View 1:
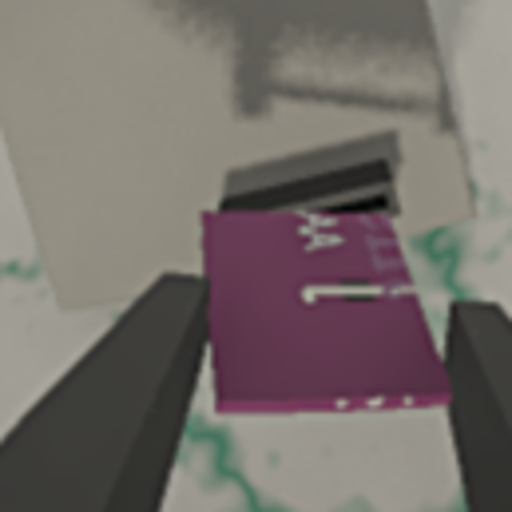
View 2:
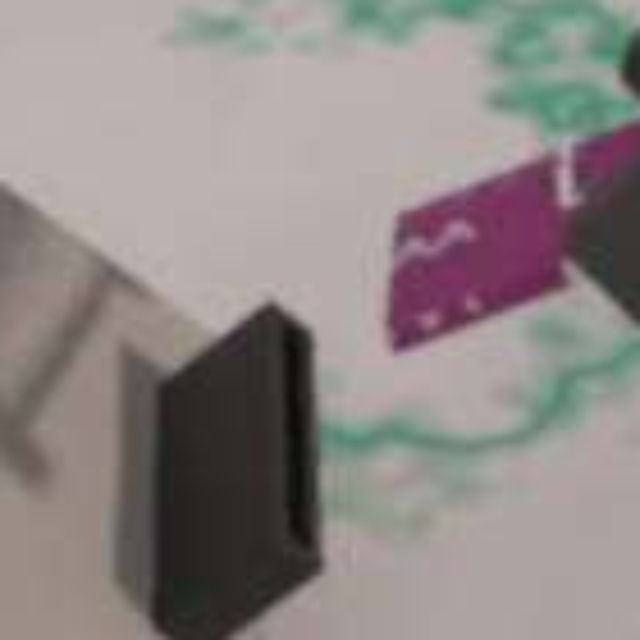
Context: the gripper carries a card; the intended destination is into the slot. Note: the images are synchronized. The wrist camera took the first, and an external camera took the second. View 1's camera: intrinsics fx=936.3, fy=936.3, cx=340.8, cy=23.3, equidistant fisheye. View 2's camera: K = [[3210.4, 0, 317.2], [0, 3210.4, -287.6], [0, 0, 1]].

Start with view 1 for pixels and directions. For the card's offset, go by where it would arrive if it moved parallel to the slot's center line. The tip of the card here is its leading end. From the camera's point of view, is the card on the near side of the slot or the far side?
The near side.

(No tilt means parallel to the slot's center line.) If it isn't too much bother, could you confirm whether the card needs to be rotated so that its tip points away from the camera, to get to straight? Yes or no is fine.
Yes

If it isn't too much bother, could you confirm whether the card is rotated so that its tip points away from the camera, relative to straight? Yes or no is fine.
No

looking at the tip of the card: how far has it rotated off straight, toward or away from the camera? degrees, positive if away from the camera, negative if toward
-19°

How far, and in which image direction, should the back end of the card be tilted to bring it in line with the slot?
9° to the left

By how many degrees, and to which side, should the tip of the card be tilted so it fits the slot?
9° to the right

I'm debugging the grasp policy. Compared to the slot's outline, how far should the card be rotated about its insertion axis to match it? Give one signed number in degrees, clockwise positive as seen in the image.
-20°

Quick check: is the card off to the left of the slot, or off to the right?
It's off to the left.

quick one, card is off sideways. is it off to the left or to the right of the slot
to the left

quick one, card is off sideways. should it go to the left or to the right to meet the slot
to the right
